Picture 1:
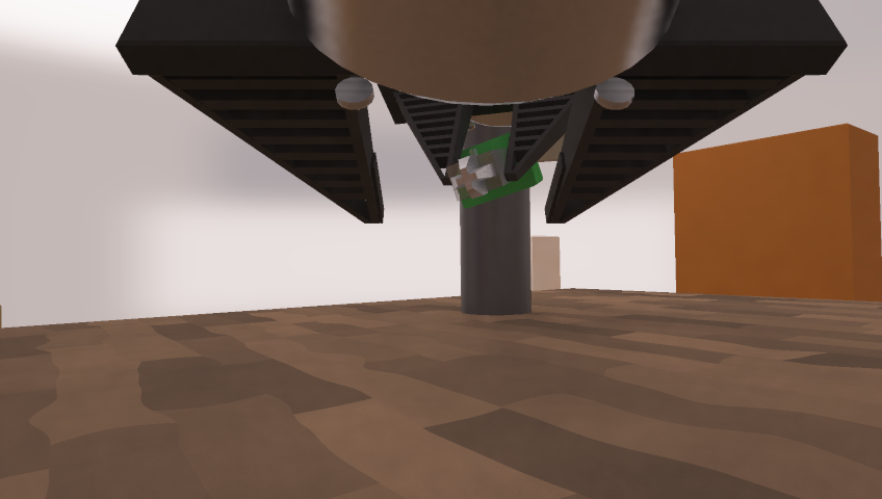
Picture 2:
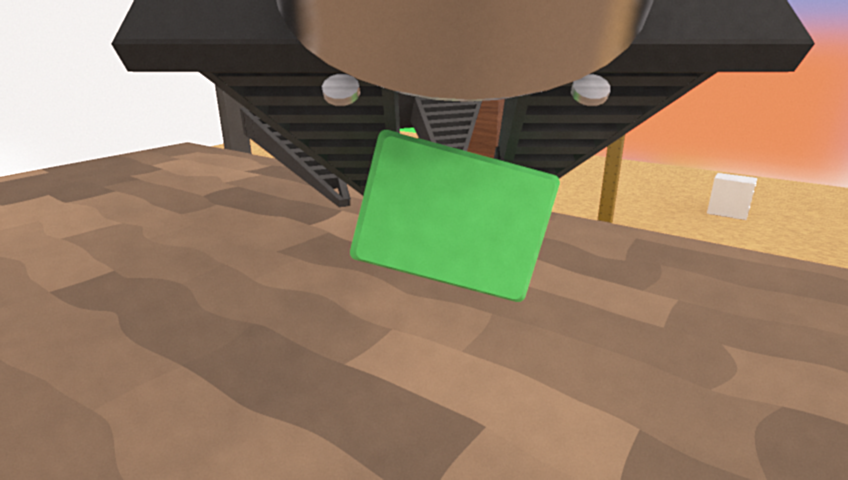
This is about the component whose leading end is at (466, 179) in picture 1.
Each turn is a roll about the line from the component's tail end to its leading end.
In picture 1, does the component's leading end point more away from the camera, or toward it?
Toward

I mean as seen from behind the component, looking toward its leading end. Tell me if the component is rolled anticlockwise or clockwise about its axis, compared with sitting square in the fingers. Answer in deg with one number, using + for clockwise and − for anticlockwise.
15

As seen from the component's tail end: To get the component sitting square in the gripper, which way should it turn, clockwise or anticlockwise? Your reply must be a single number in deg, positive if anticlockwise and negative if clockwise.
15

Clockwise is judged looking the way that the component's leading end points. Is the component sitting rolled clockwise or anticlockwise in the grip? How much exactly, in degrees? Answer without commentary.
Clockwise, 15°

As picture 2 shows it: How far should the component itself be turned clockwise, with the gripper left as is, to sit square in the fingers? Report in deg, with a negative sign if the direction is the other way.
-15
